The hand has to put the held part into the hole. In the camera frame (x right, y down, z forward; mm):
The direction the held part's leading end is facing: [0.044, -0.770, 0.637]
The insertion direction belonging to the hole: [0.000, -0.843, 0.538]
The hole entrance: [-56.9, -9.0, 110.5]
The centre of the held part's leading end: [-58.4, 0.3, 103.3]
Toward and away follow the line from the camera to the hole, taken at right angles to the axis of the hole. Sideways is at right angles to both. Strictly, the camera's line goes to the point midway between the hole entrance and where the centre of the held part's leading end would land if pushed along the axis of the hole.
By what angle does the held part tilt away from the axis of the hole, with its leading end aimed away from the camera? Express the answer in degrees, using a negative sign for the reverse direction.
+5
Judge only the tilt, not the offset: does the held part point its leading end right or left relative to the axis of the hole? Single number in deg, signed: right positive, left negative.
+6
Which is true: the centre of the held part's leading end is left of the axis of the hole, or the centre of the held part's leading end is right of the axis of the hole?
left
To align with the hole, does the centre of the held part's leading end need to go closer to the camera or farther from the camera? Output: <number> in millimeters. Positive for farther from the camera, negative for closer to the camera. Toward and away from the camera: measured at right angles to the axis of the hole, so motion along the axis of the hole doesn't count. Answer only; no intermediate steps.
+0.1
